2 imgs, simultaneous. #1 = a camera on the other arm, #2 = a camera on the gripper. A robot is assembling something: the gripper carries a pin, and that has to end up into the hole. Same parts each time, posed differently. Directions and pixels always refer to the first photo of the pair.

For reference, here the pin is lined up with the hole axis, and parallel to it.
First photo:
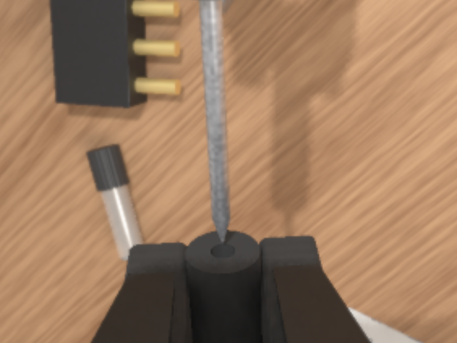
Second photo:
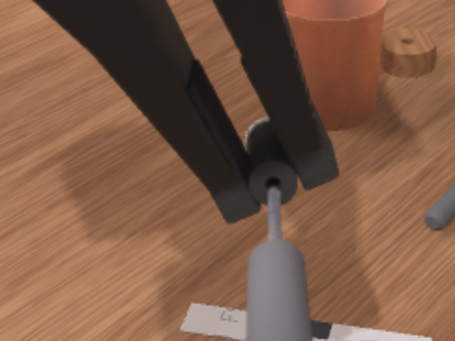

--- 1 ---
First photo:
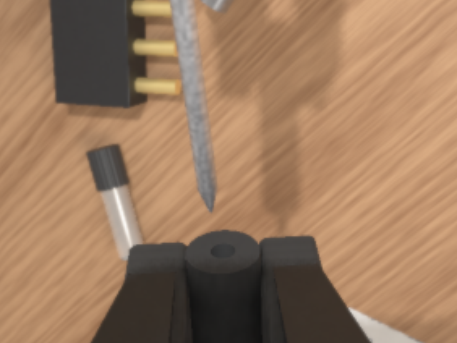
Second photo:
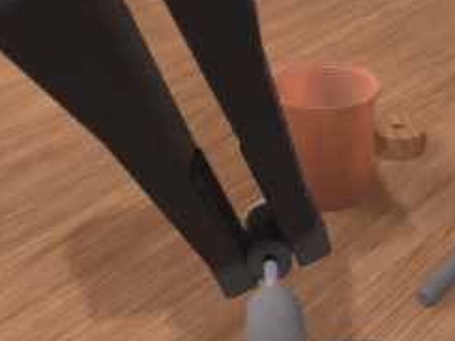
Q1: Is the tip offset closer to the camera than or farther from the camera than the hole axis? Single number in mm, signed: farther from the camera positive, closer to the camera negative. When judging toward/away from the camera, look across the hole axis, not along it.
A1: -2.9

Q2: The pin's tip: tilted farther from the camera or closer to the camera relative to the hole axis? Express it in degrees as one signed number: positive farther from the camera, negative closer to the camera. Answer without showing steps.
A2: 6

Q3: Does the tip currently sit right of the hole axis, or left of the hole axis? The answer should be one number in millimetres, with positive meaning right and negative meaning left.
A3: -1.4

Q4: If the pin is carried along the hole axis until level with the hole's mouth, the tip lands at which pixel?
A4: (214, 263)

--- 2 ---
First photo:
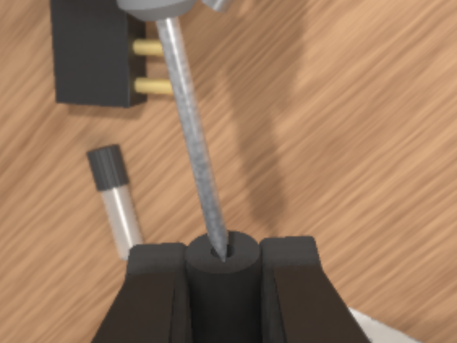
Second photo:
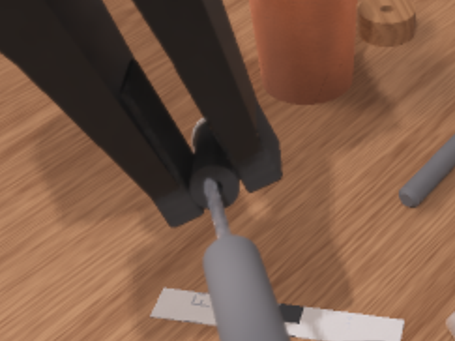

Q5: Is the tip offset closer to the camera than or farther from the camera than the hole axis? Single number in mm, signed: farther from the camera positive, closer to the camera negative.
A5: -2.8

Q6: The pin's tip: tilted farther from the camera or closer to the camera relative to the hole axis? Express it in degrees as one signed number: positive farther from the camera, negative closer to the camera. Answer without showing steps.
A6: -3

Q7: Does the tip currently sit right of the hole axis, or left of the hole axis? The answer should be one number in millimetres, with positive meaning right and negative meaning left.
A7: 0.1

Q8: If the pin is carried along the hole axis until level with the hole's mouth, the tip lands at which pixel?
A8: (224, 262)

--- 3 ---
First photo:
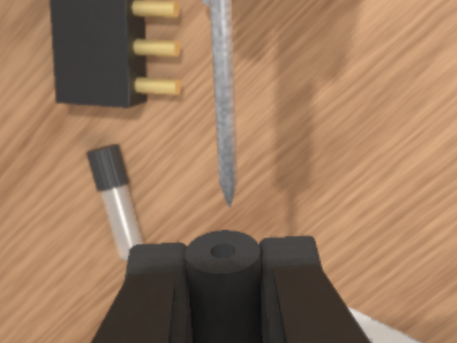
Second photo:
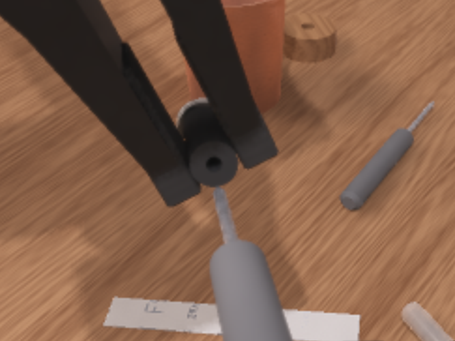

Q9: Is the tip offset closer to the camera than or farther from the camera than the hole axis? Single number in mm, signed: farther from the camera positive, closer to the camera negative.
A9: 2.9

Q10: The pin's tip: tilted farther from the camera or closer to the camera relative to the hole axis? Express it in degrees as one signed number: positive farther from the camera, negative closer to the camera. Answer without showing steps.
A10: 0

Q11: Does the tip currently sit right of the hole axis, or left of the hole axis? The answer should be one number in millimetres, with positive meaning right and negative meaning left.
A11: 1.3

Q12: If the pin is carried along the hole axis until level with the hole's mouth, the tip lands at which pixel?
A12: (230, 239)

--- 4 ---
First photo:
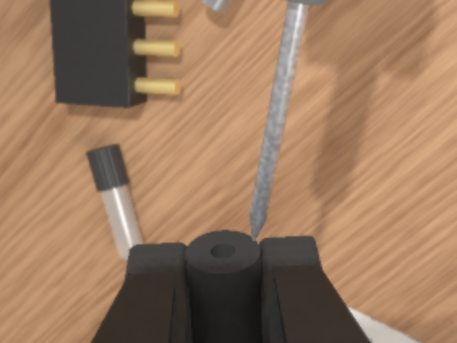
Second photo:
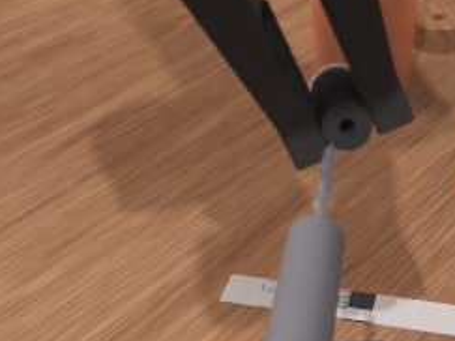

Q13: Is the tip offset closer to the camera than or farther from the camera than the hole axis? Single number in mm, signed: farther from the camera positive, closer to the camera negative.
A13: 2.1

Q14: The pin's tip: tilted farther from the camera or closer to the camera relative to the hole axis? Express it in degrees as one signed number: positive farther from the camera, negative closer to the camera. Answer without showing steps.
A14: -4

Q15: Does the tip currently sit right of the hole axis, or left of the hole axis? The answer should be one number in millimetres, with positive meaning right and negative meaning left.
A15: 4.6

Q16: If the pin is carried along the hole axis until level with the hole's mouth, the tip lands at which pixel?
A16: (253, 241)

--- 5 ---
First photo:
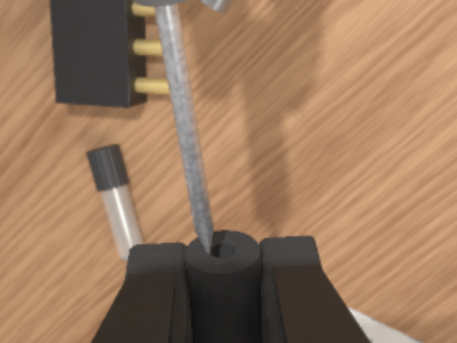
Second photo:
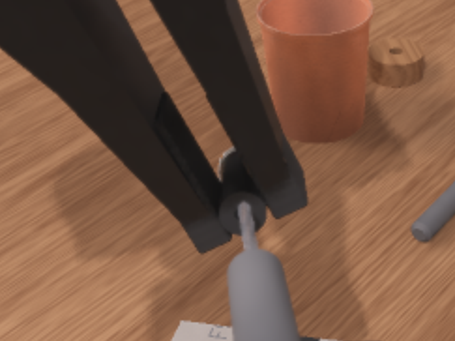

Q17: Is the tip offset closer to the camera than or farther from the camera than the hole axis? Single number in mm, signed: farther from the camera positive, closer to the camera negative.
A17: -3.6

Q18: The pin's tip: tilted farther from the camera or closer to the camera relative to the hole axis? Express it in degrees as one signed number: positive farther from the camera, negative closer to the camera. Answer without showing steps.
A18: 0

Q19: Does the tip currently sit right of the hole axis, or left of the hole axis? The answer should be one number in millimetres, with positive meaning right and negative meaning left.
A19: -2.1

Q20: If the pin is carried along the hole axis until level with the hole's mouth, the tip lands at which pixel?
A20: (209, 266)
